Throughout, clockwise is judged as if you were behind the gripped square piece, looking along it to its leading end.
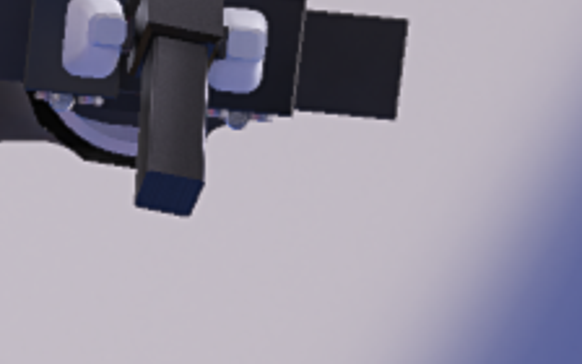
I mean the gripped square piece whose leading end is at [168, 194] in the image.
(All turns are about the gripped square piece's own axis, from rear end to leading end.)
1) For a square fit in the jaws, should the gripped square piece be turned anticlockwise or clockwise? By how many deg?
Clockwise, 8°
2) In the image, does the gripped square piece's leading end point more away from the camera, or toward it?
Toward
